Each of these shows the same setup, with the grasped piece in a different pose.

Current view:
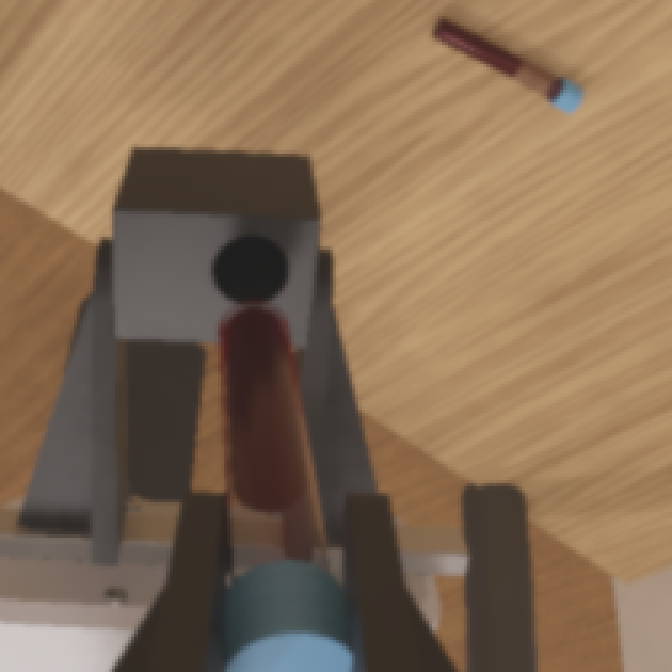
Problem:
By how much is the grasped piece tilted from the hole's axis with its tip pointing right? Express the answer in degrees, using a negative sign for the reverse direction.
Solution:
-2
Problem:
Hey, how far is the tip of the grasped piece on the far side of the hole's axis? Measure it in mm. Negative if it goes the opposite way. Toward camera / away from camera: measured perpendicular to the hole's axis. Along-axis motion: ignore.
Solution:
3.9
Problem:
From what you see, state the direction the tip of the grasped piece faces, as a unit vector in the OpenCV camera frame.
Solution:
[-0.08, -0.61, 0.79]

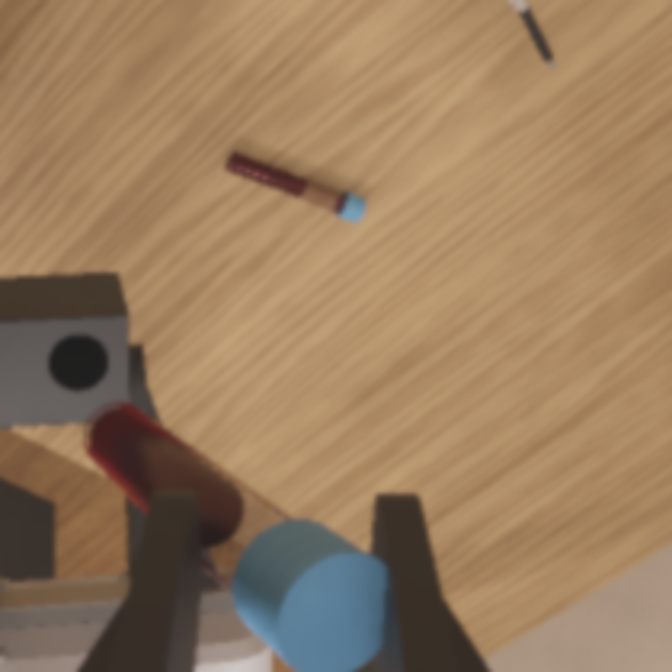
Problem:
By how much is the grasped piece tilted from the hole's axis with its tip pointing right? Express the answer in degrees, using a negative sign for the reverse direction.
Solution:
-14
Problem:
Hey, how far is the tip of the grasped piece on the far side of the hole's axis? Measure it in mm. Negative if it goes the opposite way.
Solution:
-7.4
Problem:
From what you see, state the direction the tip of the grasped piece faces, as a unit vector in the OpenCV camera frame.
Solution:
[-0.45, -0.29, 0.84]

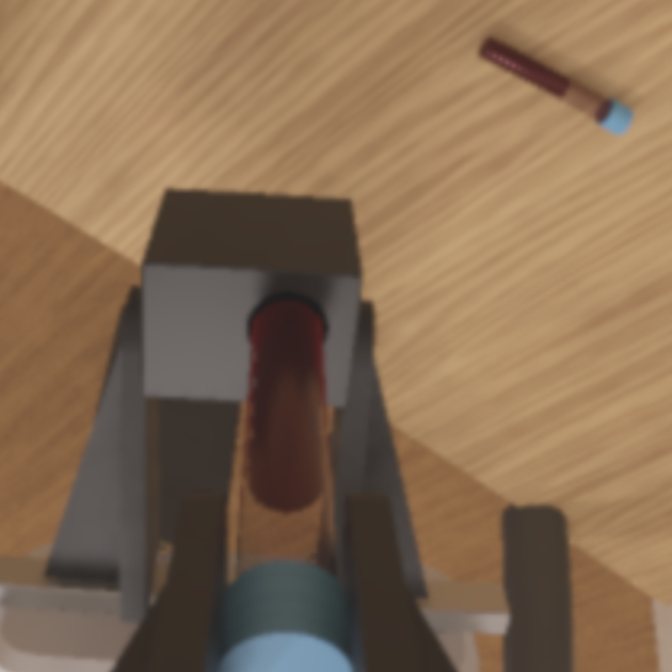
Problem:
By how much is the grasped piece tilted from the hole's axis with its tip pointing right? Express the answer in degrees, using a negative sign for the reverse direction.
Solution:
0
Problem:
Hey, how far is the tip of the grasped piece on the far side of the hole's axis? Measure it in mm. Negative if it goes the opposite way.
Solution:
0.0
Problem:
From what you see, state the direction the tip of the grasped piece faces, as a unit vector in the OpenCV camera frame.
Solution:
[0.00, -0.61, 0.79]

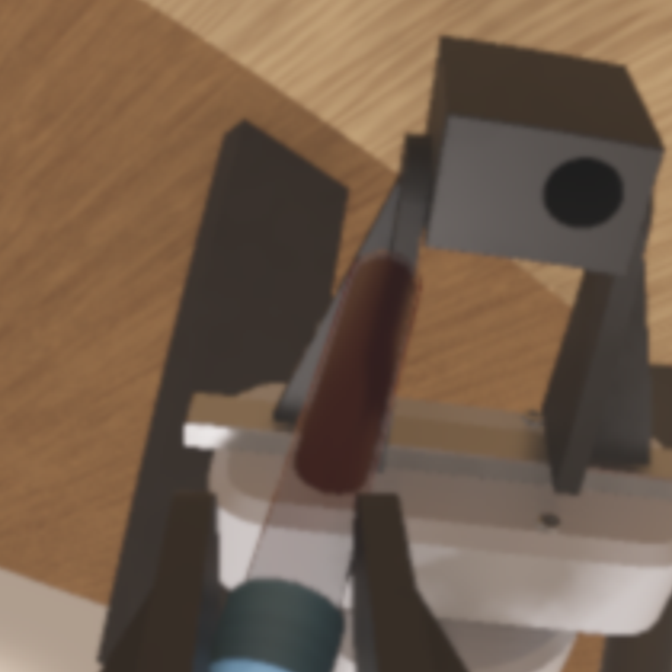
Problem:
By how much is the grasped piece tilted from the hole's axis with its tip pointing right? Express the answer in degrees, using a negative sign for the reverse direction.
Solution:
9
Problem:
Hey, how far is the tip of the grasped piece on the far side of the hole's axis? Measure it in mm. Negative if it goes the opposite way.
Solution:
4.4
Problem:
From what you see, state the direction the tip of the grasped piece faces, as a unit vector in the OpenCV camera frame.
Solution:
[0.24, -0.74, 0.63]

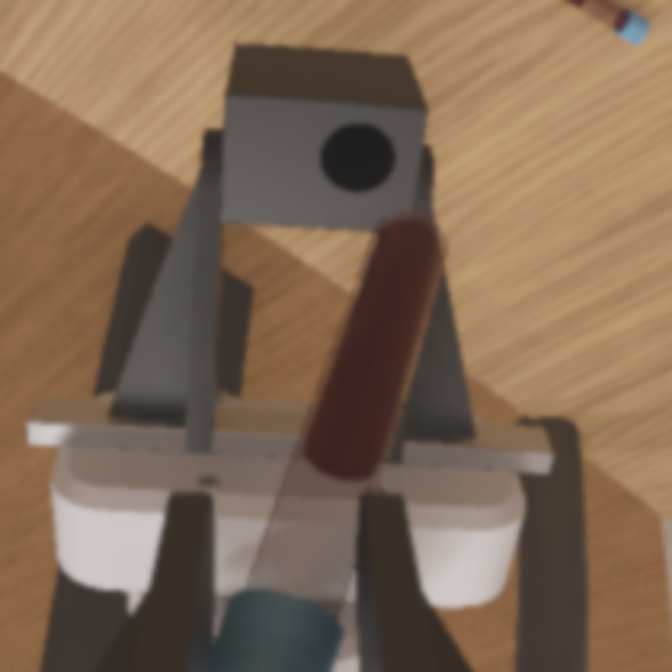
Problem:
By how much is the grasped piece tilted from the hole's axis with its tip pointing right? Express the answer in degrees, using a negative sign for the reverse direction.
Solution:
20
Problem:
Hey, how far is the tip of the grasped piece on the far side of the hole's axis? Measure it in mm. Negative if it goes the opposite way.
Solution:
1.8
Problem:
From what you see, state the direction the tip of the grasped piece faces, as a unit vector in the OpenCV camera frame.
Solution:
[0.29, -0.82, 0.49]
